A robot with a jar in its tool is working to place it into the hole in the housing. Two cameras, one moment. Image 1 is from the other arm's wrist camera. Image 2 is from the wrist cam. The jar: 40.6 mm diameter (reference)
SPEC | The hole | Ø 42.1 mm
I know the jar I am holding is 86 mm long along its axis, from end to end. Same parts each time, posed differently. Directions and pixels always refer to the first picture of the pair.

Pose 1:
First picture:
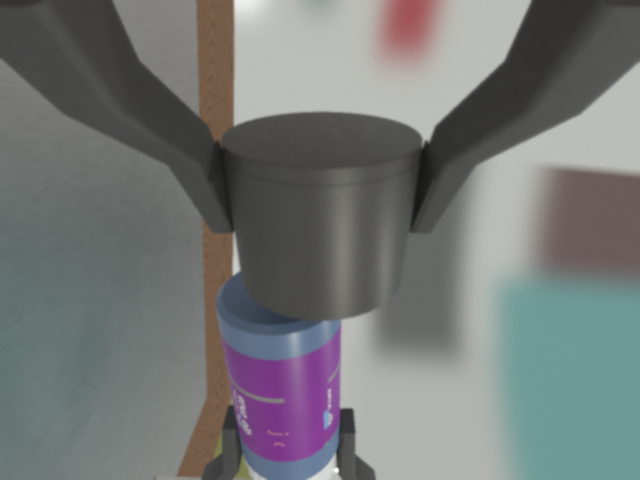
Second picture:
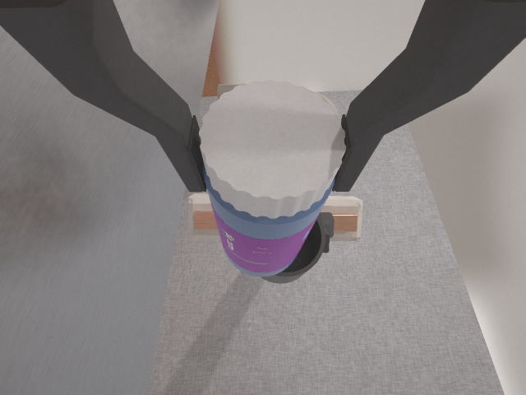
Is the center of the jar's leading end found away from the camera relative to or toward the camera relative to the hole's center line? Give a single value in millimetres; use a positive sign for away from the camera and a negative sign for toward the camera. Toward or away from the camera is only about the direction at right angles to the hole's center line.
+7
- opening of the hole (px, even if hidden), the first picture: (321, 263)
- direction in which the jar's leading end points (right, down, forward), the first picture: [-0.01, -0.89, -0.46]

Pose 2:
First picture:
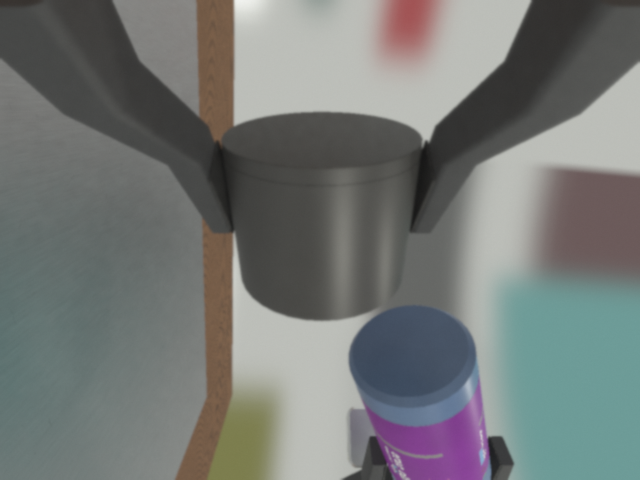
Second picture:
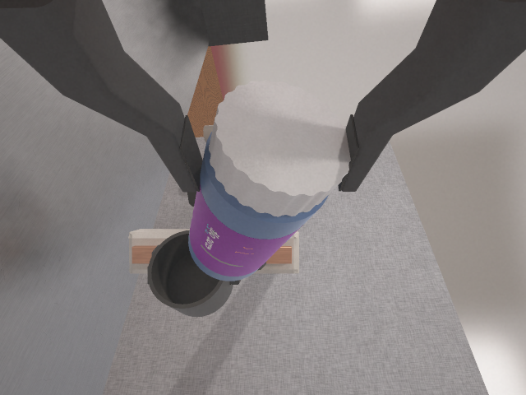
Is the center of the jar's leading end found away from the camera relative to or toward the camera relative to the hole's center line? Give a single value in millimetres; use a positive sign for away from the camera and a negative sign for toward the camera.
0
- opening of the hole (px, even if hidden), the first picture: (321, 263)
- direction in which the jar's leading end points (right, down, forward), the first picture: [-0.30, -0.82, -0.50]

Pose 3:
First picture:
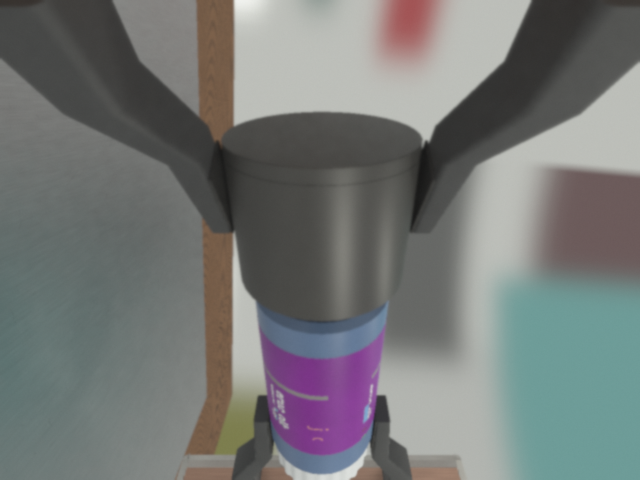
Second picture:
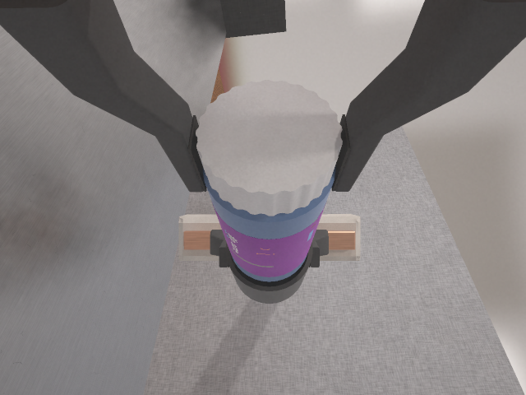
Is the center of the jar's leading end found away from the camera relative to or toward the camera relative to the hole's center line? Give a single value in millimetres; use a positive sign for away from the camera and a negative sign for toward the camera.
0
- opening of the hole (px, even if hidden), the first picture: (321, 263)
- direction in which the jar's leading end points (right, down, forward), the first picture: [0.00, -0.85, -0.52]

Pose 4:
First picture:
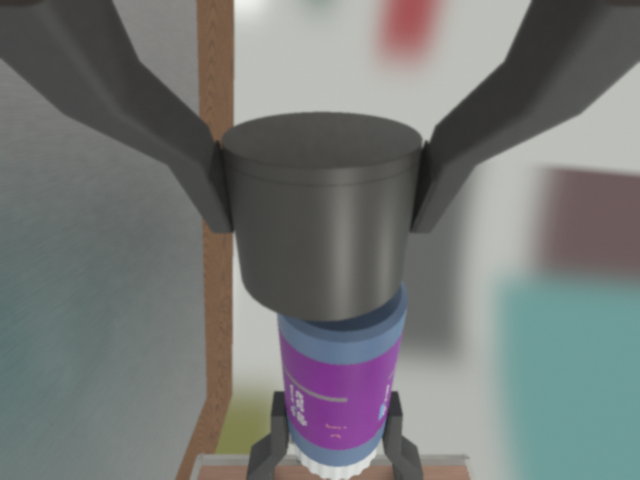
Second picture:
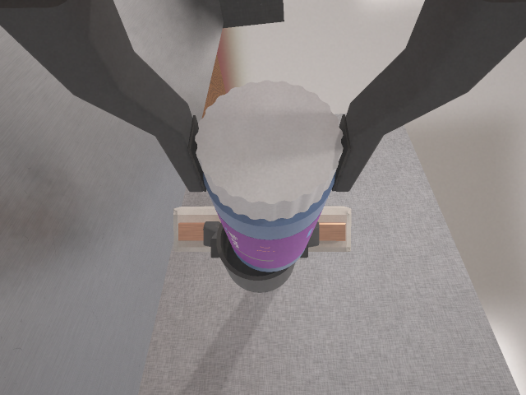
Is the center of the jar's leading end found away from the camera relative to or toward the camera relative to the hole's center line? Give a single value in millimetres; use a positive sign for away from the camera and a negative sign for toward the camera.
+1
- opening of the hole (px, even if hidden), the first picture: (321, 263)
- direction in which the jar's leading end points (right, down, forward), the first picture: [0.00, -0.82, -0.57]

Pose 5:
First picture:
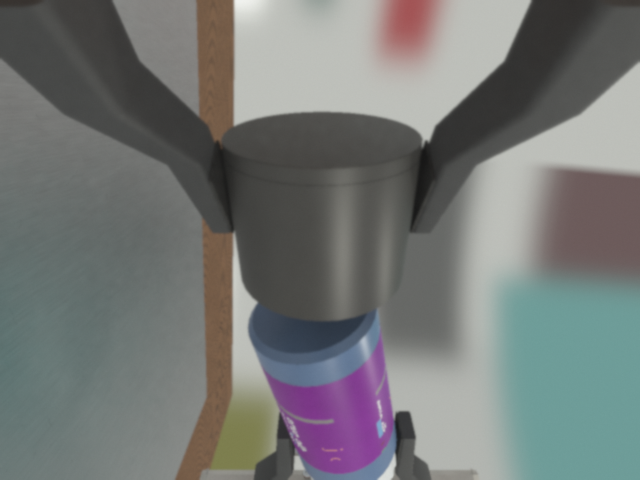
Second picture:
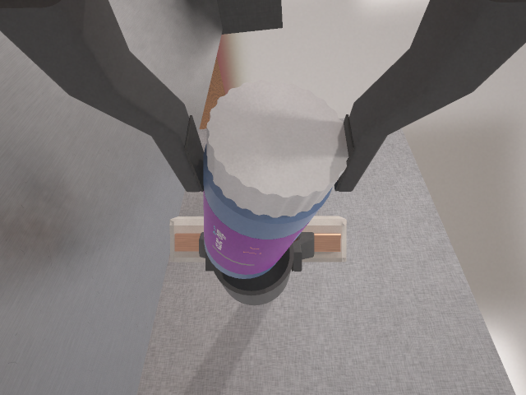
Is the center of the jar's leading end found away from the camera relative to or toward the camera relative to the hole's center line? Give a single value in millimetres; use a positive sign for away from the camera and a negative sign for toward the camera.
-2
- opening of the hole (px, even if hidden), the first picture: (321, 263)
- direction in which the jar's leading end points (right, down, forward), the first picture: [-0.19, -0.84, -0.51]

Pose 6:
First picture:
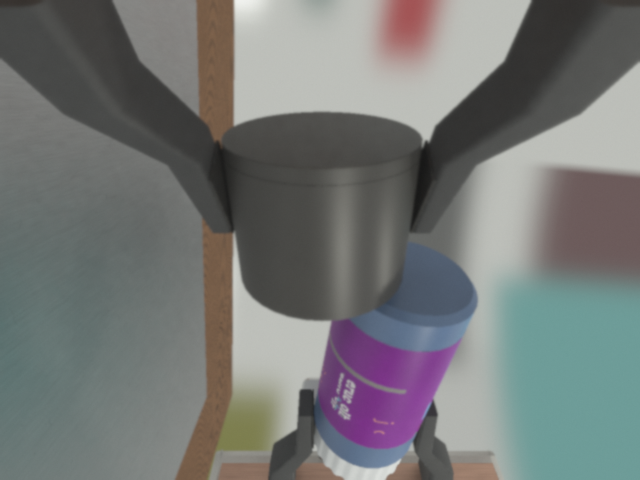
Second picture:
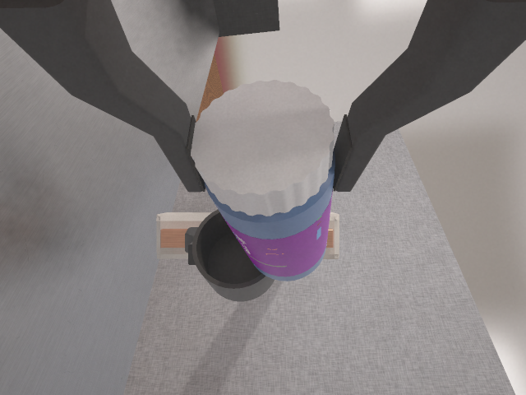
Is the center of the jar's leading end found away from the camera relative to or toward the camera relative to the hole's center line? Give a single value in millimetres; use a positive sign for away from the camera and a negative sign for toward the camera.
+5
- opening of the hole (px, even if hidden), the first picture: (321, 263)
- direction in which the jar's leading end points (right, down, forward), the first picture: [0.13, -0.84, -0.52]
